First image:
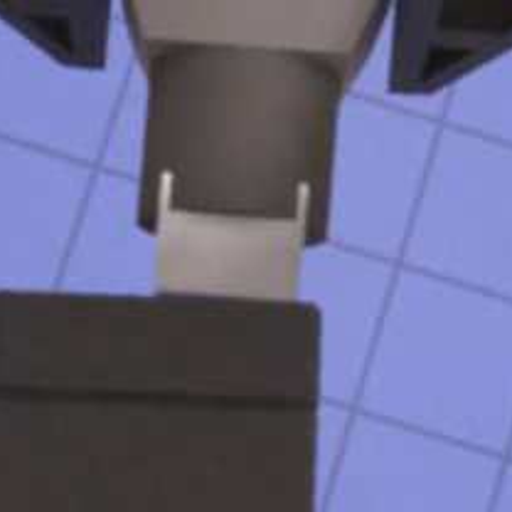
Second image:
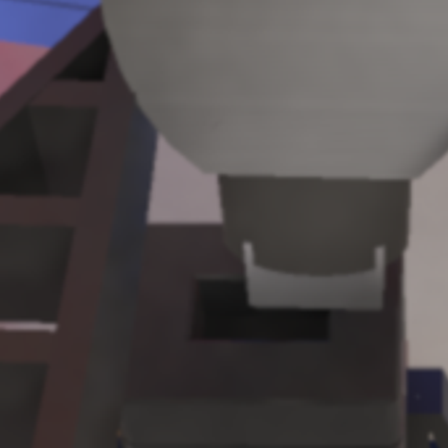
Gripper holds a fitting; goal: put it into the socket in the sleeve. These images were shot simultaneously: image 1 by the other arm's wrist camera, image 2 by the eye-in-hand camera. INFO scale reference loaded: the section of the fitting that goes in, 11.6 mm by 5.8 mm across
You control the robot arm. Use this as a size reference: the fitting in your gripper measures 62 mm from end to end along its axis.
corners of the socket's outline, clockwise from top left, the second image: (196, 277), (331, 277), (327, 338), (189, 337)
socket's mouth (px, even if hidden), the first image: (158, 338)
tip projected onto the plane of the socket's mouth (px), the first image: (223, 344)
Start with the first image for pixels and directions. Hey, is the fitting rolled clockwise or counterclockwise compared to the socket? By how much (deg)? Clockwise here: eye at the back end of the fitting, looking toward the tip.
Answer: 0°
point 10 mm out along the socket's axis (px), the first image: (163, 217)
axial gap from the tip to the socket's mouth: 3 mm
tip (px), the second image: (317, 282)
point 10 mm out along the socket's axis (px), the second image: (250, 241)
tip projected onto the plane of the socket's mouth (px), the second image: (319, 301)
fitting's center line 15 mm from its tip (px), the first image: (240, 128)
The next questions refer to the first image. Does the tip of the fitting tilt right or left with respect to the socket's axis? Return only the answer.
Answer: left
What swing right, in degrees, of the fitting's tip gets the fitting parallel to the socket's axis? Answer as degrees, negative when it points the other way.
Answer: 3
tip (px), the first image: (224, 308)
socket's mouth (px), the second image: (261, 307)
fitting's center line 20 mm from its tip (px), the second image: (313, 136)
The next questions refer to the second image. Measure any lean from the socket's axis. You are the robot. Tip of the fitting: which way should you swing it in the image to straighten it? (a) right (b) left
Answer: a
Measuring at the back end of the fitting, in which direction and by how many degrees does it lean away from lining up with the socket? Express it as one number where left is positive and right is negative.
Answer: -2°
